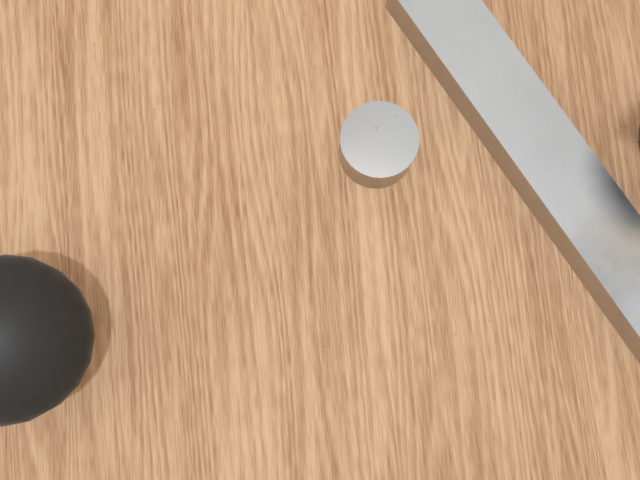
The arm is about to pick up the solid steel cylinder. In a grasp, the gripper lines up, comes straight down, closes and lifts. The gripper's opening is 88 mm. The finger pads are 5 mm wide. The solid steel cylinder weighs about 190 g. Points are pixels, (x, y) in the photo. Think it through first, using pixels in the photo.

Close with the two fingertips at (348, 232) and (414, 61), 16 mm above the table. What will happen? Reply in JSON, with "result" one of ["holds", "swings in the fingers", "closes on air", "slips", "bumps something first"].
Way in: clear.
The fingers overlap it by 8 mm from their tips.
Width at the pads: 35 mm
Once gripped, the pads press on it head-on.
Weight: about 190 g
Center of mass: (377, 145), 2 mm horizontally from the middle of where it's gripped
The pads can hold that.
Answer: {"result": "holds"}
